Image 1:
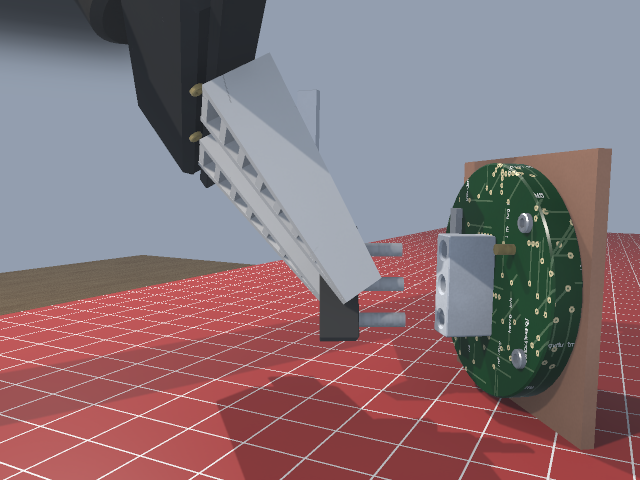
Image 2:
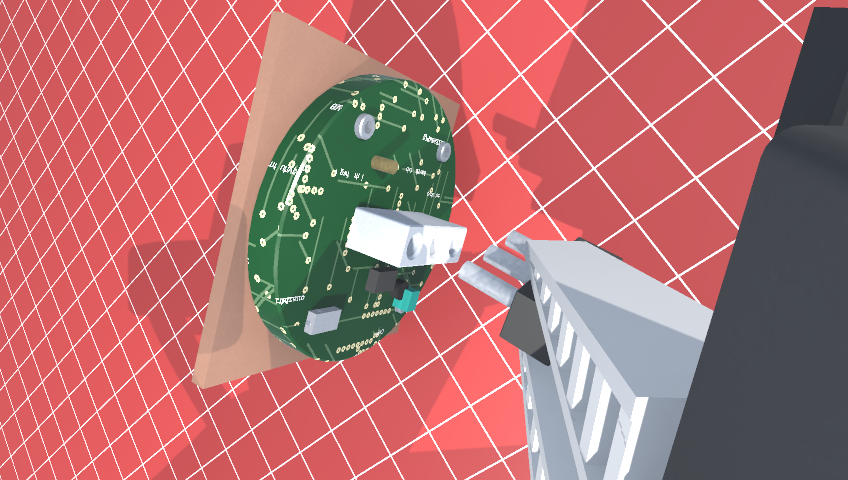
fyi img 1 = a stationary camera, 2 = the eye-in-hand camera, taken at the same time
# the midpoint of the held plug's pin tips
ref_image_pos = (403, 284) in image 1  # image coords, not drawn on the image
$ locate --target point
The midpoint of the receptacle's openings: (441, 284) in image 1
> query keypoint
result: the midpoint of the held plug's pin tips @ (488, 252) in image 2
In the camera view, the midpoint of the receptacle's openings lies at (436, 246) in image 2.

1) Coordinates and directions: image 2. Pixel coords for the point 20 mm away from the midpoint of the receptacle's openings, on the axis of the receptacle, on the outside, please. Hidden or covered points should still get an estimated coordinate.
(503, 269)
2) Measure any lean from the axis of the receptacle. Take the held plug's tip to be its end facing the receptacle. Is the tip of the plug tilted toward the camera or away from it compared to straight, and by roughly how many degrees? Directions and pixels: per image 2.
Toward the camera, 2.4°
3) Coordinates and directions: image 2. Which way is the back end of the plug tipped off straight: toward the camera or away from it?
The back end is tipped away from the camera.
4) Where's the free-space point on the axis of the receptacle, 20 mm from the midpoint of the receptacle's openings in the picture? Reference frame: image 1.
(386, 285)
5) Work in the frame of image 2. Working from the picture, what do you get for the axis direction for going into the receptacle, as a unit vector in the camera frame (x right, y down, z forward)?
[-0.84, -0.30, 0.46]
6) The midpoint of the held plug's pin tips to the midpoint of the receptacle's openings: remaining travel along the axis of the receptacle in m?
0.015 m
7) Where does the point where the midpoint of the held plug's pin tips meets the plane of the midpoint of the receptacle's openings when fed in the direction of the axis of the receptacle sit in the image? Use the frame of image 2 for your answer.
(438, 235)
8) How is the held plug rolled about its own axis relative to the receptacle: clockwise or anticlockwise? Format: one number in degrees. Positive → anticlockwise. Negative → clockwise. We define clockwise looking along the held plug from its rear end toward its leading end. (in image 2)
+20.6
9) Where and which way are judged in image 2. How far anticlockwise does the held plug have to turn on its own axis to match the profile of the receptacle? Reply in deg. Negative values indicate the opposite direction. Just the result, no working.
-20.6
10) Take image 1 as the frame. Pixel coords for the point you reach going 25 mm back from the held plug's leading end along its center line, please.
(329, 284)
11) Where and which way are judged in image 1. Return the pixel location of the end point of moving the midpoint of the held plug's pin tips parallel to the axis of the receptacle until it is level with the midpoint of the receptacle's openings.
(445, 283)
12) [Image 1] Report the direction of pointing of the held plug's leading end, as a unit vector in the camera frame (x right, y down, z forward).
[1.00, 0.00, 0.01]
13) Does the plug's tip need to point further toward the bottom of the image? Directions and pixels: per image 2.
Yes
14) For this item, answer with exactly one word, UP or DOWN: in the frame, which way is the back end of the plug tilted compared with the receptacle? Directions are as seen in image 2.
DOWN
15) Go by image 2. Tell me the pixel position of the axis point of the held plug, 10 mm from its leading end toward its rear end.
(521, 271)
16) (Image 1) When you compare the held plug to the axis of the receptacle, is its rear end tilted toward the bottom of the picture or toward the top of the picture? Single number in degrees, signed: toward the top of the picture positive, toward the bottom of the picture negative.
+0.7
